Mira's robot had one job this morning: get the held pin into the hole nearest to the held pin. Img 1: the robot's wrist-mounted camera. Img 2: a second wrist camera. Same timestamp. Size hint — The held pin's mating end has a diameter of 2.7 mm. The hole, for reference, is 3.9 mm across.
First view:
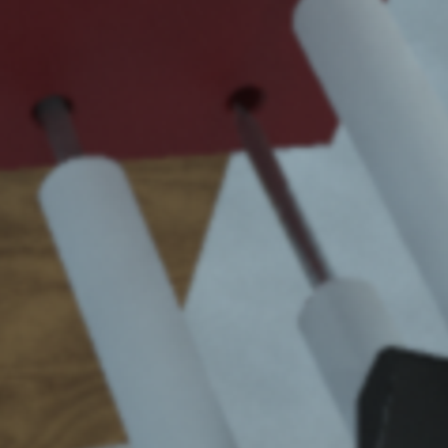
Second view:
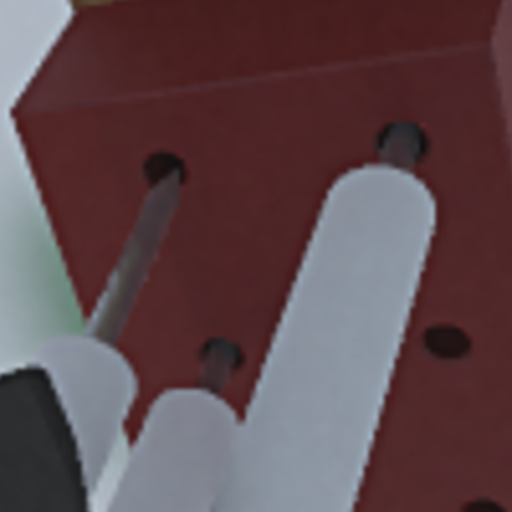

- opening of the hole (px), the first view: [245, 101]
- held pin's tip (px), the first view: [235, 104]
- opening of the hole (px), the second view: [164, 173]
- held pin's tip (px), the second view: [176, 171]
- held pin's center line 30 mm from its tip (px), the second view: [74, 396]
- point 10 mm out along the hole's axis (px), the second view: [132, 237]
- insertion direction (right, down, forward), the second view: [0.40, -0.63, 0.67]
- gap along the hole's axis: 0.2 mm
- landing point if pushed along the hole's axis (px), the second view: [176, 170]
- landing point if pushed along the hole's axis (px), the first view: [235, 103]
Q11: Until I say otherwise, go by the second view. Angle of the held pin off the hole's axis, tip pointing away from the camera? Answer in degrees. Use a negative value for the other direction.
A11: -1
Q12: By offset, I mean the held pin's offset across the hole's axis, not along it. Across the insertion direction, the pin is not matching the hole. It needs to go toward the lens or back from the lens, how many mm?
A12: Back from the lens, 0.8 mm.
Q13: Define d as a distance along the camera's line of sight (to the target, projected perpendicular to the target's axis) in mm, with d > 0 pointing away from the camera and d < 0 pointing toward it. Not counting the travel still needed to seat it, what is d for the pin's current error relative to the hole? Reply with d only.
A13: -0.8
